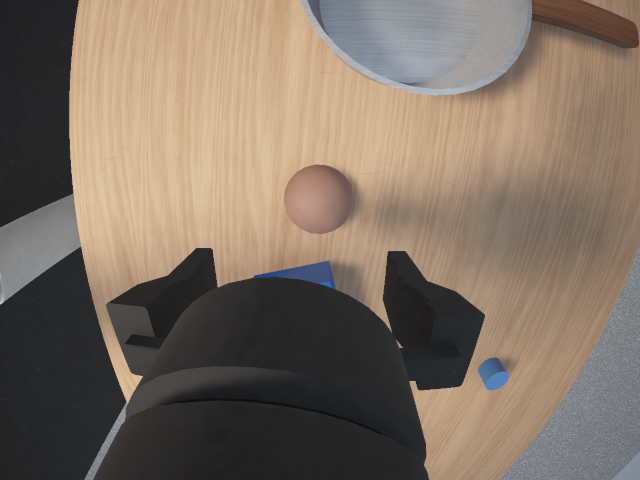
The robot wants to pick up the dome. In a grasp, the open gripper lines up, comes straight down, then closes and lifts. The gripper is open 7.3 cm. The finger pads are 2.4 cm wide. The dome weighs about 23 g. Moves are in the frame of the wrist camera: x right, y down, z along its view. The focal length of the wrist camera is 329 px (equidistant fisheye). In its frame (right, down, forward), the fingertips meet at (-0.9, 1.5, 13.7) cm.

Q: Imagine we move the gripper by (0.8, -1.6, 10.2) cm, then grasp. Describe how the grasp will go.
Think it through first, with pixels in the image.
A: Open fingertips: (269, 238) and (369, 239)
Their height above the table: 1.8 cm
Way in: clear.
The fingers overlap it by 0.5 cm from their tips.
They meet a corner or a slope.
That's too steep for friction to hold.
Answer: It slips out as the fingers close.
